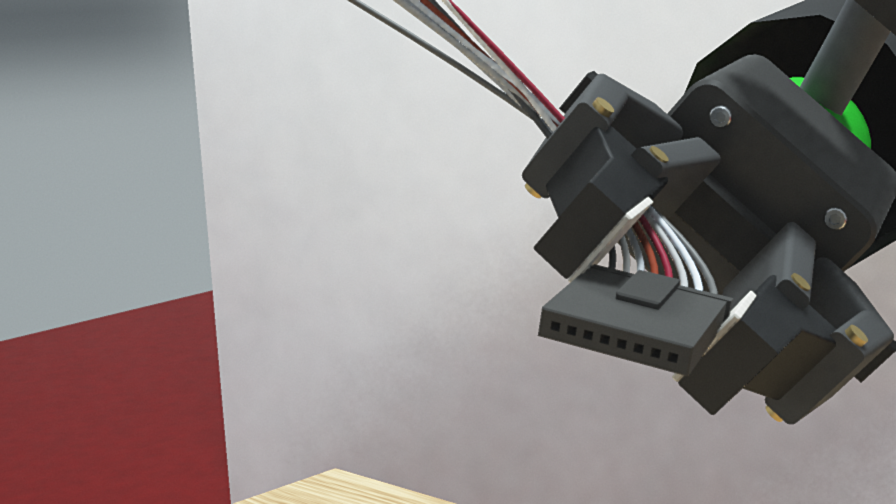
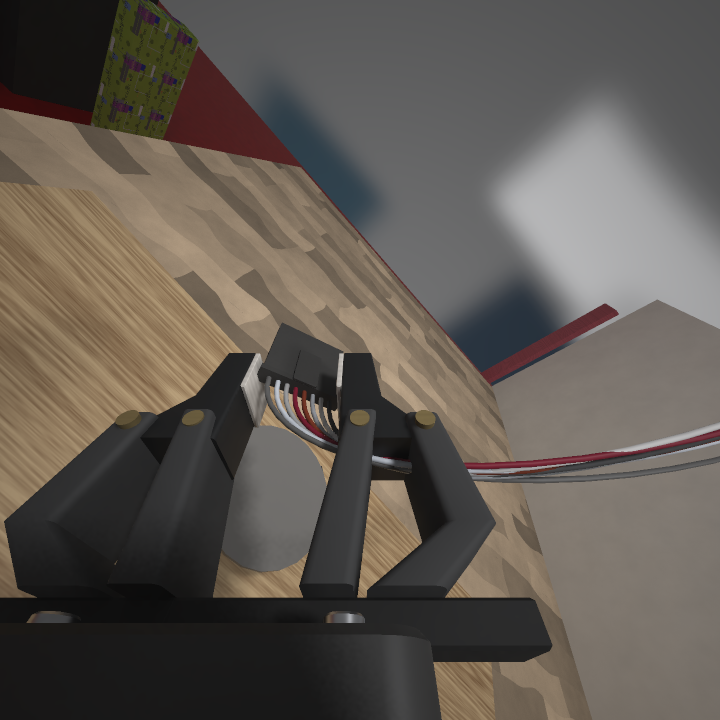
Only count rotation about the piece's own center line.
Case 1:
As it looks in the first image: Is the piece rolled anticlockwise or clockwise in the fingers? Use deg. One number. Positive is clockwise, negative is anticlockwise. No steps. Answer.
-31

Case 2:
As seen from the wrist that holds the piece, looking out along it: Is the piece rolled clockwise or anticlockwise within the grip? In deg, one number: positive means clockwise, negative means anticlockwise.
31

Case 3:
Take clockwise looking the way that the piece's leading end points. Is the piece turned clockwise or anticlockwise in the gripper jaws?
clockwise

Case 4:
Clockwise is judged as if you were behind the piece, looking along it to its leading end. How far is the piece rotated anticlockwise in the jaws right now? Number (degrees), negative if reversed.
-31
